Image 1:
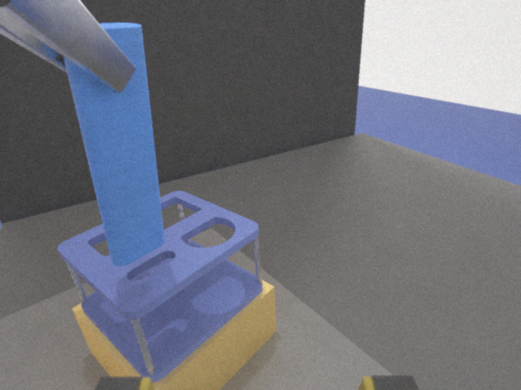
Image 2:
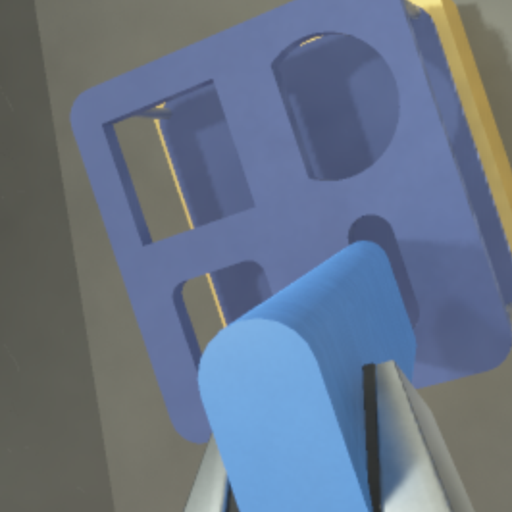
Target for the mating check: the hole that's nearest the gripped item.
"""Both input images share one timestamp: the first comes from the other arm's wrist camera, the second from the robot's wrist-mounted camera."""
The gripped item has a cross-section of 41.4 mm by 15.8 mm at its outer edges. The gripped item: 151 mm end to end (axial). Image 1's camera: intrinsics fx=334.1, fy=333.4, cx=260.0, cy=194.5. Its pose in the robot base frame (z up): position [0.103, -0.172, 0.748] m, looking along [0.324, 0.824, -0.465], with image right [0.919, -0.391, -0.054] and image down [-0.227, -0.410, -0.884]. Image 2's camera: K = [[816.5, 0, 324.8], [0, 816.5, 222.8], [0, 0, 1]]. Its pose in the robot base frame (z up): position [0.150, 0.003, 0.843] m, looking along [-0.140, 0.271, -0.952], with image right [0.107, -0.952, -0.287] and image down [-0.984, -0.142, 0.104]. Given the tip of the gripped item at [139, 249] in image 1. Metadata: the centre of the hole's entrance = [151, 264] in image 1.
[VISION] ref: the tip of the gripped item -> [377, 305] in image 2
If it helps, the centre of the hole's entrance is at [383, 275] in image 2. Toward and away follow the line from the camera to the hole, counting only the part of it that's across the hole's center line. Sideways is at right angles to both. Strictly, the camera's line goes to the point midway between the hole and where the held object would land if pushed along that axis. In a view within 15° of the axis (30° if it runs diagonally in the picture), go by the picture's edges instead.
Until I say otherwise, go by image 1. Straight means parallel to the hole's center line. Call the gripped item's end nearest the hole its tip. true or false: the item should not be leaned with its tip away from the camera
true
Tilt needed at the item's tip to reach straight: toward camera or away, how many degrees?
Toward, 9°
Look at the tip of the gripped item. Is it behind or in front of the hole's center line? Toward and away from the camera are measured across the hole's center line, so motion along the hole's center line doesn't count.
in front
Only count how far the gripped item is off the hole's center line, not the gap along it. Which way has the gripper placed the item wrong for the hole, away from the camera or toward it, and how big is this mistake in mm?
Toward the camera, 2.8 mm.
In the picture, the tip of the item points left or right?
left
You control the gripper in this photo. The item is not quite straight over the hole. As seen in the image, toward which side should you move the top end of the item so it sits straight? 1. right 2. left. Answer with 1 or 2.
2
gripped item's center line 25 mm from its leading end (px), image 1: [134, 223]
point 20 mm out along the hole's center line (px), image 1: [146, 244]
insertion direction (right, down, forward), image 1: [0.05, 0.88, 0.46]
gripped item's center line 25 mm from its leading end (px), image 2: [370, 318]
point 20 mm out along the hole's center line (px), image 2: [369, 285]
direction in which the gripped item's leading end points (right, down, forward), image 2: [0.13, -0.04, 0.99]
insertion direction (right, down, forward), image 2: [0.29, -0.10, 0.95]
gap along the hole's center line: 0.0191 m
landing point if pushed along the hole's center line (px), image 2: [390, 293]
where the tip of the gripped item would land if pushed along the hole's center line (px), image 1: [144, 269]
